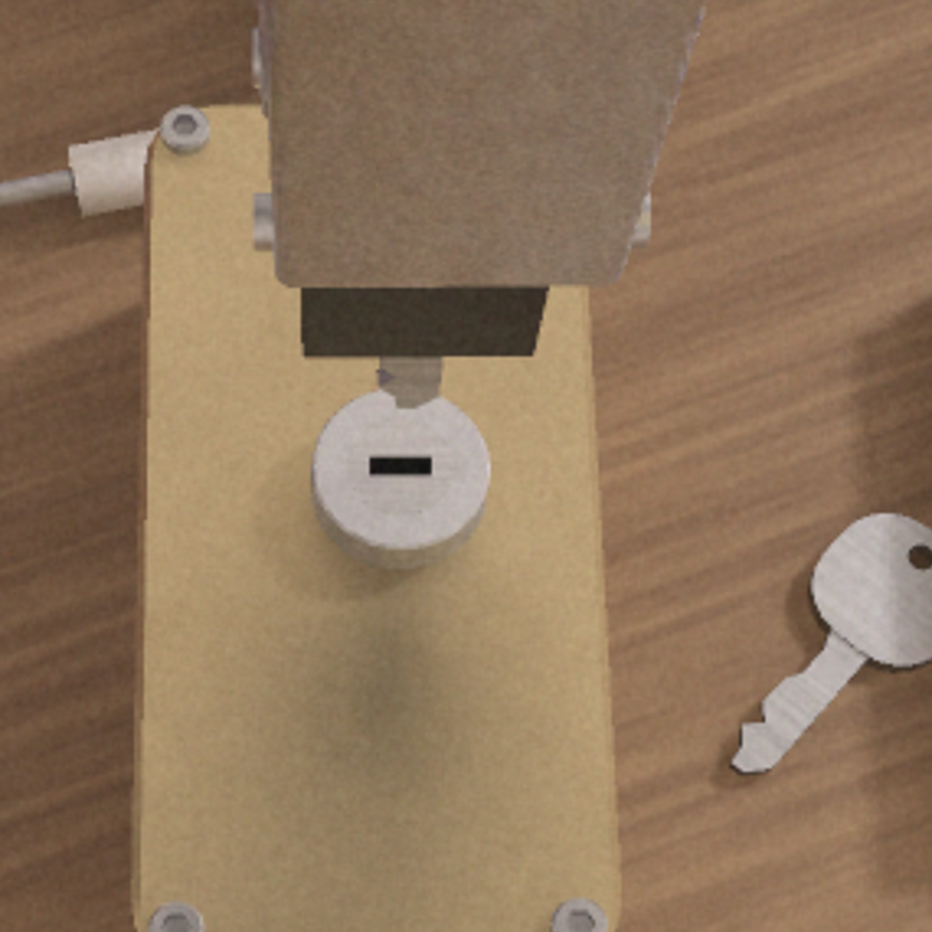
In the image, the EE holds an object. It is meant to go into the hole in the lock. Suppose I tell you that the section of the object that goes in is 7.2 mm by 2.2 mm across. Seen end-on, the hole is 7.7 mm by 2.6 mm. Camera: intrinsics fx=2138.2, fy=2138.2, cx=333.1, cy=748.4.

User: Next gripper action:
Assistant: It's lined up and straight, so slide it straight in.
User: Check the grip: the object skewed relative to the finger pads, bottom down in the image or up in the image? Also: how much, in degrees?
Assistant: up, 0.3°
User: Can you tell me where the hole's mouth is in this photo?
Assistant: [400, 466]
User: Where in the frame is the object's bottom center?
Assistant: [406, 400]
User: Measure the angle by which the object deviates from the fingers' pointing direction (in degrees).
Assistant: 0.3°
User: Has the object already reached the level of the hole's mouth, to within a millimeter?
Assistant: no
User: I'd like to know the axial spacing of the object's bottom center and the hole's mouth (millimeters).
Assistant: 17.3 mm
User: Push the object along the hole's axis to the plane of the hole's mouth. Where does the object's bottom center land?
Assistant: [400, 466]
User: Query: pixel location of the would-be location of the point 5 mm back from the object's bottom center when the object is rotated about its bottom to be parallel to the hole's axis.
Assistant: [408, 379]
